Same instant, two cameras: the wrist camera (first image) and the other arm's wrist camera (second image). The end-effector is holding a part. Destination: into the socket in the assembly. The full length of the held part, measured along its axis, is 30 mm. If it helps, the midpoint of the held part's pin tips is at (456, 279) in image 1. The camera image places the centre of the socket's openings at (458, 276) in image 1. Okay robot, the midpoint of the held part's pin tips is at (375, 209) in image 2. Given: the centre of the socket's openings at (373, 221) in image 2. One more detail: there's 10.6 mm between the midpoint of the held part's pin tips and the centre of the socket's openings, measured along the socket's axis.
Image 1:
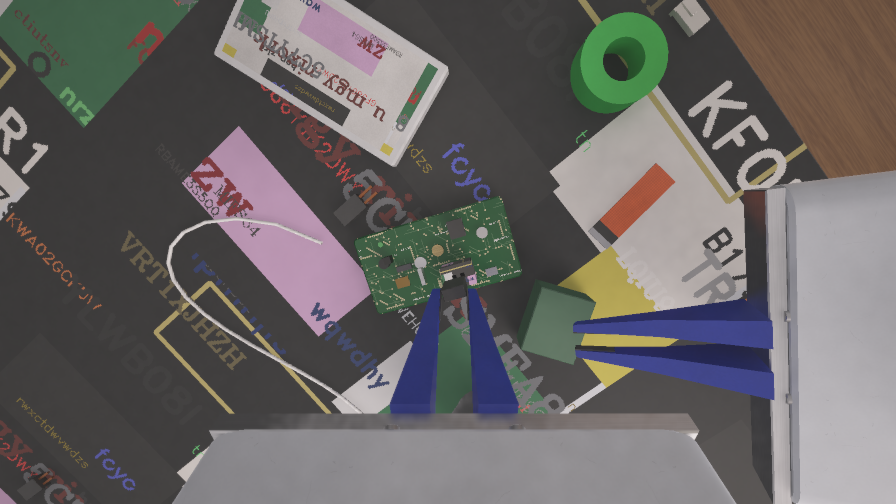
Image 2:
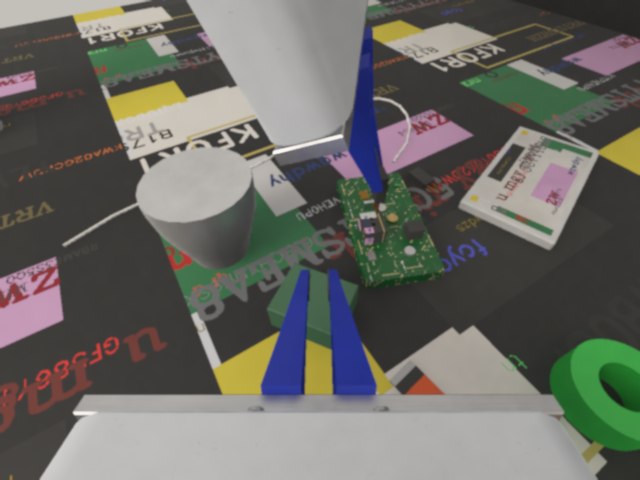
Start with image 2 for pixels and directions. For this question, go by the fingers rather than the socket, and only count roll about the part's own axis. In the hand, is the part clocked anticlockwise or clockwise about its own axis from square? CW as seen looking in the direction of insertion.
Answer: Anticlockwise
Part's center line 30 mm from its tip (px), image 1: (453, 293)
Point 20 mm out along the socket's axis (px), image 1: (456, 284)
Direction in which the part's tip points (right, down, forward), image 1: [0.06, -0.16, 0.99]
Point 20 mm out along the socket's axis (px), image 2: (376, 199)
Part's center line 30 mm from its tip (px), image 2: (381, 173)
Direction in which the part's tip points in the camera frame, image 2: [0.03, 0.64, 0.76]
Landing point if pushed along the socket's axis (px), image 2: (374, 221)
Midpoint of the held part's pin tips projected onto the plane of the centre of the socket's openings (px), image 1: (457, 275)
